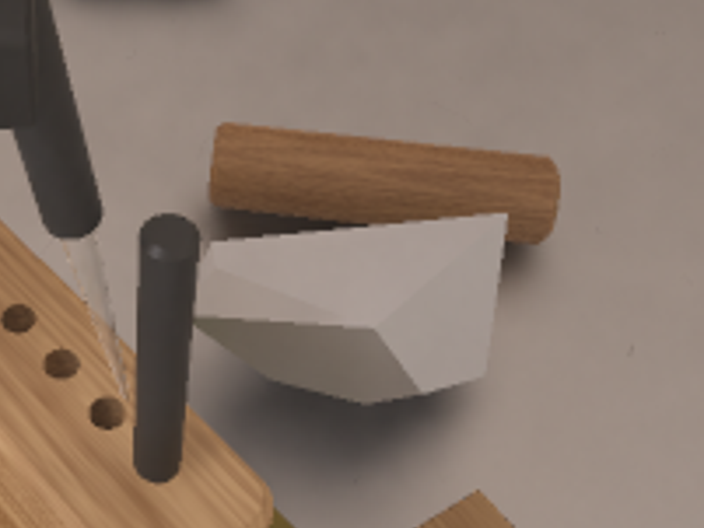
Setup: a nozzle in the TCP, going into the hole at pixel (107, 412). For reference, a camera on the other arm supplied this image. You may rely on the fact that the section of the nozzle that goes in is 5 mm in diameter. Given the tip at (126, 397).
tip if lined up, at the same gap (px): (107, 376)
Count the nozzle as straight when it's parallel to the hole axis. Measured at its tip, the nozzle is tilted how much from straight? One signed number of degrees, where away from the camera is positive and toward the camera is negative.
+5°
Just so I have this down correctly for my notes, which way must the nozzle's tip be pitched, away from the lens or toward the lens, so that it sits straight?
Toward
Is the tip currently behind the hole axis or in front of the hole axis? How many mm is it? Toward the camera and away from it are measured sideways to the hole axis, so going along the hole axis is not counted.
3.8 mm in front
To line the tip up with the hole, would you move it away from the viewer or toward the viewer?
away
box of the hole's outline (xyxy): [88, 396, 126, 429]
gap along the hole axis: 11.3 mm
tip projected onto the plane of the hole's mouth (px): (125, 433)
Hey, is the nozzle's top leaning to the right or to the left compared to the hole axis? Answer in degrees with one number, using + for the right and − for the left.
-8
